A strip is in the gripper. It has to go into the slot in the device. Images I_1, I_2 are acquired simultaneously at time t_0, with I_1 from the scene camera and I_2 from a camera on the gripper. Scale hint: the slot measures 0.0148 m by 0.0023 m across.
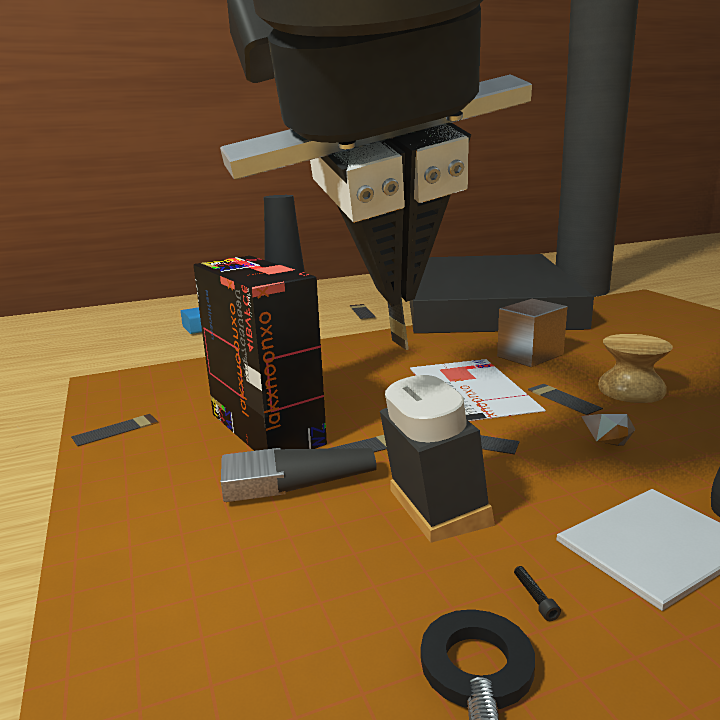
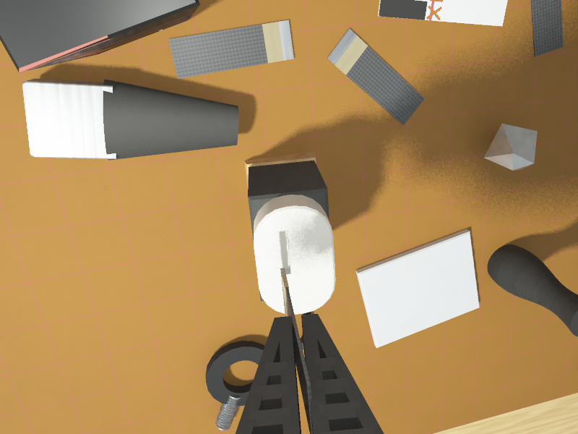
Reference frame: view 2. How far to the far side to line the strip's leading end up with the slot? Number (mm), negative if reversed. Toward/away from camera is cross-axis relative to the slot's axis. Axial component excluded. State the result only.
0.0
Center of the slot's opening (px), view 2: [285, 253]
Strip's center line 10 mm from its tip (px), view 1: [396, 320]
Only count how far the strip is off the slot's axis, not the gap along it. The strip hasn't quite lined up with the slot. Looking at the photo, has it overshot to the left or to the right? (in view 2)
It has overshot to the left.
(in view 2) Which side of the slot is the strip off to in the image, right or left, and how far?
Left, 1.7 mm
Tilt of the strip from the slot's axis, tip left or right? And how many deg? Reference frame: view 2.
Left, 2.6°
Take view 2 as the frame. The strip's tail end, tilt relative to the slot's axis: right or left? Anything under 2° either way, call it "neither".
Right
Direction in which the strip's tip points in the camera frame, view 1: [0.14, 0.92, 0.36]
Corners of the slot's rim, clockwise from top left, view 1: [401, 387], [407, 385], [422, 399], [417, 400]
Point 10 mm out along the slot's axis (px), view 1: [408, 370]
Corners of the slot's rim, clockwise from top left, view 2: [279, 231], [287, 231], [291, 274], [283, 275]
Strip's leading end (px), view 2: [284, 290]
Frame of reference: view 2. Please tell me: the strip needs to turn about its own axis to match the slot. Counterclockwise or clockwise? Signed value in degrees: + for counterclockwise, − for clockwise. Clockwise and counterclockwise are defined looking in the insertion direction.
0.0
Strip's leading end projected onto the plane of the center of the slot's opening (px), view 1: [408, 394]
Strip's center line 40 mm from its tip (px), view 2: [308, 400]
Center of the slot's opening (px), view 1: [412, 393]
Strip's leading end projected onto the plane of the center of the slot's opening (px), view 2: [280, 254]
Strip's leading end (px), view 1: [400, 344]
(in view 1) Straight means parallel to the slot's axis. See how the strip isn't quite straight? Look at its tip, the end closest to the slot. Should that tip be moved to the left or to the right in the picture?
Right
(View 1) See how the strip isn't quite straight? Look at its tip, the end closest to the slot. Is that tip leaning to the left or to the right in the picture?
Left
